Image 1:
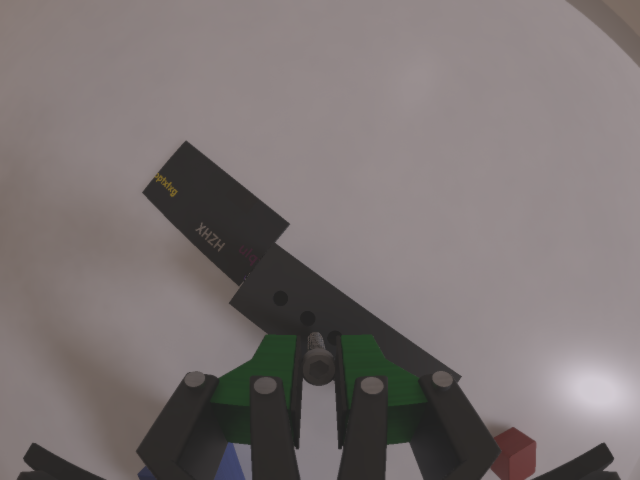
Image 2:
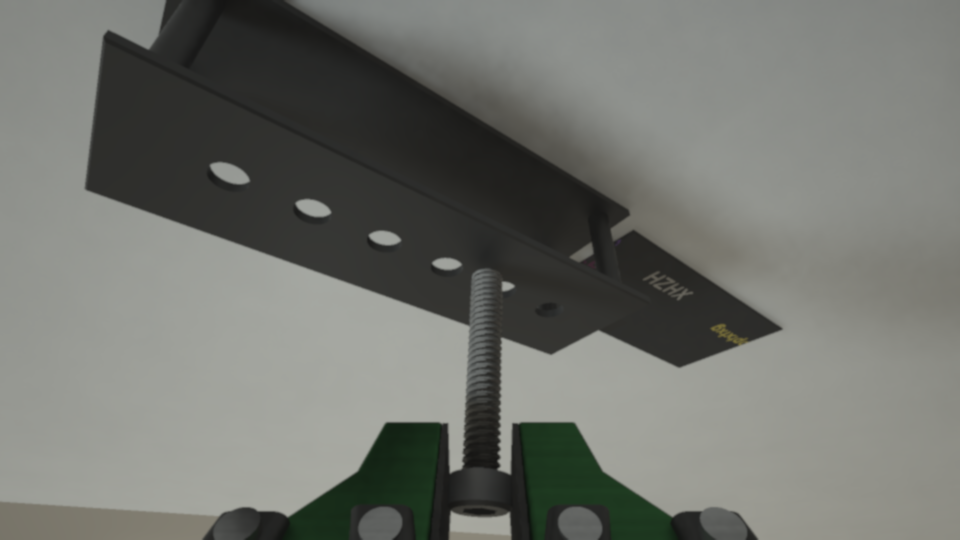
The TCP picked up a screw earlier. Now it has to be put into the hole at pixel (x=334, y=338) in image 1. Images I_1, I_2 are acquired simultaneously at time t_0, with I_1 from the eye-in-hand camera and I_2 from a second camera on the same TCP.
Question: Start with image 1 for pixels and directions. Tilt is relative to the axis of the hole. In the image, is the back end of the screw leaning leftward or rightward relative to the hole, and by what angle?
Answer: Rightward, 2°

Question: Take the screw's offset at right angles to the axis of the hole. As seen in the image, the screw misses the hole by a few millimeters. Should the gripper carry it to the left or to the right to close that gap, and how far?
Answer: To the right, 8 mm

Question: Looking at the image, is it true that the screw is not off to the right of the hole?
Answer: Yes
